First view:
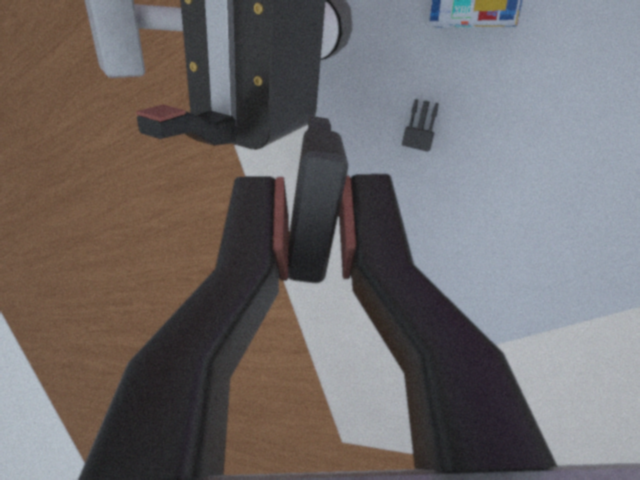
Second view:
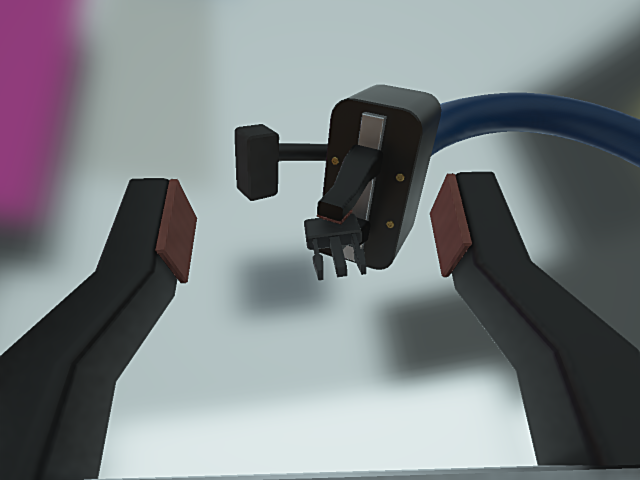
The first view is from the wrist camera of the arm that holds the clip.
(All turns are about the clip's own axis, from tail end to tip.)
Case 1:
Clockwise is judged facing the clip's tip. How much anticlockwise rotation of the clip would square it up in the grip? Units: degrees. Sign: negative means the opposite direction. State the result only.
-10
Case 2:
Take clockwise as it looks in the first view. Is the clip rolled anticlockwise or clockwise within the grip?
Clockwise
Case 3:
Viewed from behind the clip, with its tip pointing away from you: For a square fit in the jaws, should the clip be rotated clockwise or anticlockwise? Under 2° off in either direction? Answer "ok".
Anticlockwise
